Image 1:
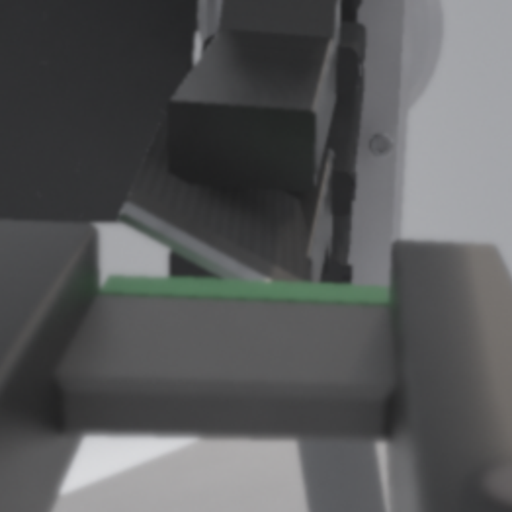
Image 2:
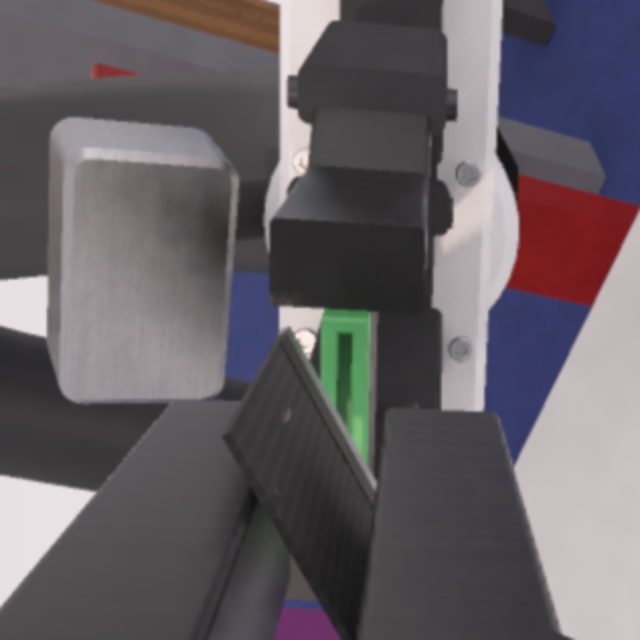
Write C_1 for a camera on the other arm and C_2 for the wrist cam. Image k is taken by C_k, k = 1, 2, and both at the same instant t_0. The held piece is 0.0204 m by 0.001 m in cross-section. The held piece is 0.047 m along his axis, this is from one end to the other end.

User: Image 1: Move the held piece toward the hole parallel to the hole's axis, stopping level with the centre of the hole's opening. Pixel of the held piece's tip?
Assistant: (209, 300)

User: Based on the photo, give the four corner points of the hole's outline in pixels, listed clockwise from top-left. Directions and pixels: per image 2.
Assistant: (337, 333), (352, 333), (348, 522), (334, 522)

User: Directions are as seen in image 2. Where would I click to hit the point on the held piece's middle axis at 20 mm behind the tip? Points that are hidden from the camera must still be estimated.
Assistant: (325, 468)

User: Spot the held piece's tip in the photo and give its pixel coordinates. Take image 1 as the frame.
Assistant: (218, 269)

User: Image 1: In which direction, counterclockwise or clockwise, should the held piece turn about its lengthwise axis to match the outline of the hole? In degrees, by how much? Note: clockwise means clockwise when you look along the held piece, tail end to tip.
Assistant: 29° clockwise

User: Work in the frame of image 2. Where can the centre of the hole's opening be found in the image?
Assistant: (343, 430)

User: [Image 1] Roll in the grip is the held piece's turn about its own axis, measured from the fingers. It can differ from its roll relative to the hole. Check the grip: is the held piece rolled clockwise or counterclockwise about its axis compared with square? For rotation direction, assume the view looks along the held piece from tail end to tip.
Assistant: Counterclockwise

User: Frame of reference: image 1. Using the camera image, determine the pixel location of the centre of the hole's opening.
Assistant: (250, 304)

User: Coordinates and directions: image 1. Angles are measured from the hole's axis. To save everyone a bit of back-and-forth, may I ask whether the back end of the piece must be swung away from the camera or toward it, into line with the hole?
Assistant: Toward

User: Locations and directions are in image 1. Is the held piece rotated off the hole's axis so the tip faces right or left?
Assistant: Right

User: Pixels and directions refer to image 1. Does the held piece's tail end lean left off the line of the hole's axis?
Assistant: Yes

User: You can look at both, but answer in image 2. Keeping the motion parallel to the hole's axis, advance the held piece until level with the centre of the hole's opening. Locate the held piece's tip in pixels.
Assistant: (341, 397)

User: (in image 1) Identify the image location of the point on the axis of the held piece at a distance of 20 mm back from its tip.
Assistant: (225, 216)

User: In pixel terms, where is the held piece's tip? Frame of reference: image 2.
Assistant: (335, 418)

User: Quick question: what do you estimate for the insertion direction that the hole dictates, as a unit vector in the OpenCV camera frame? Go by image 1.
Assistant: [0.16, 0.35, -0.92]

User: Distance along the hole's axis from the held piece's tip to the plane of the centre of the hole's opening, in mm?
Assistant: 9 mm

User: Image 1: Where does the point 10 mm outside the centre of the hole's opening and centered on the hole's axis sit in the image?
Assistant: (257, 269)

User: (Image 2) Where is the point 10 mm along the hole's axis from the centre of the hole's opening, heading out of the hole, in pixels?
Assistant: (336, 457)
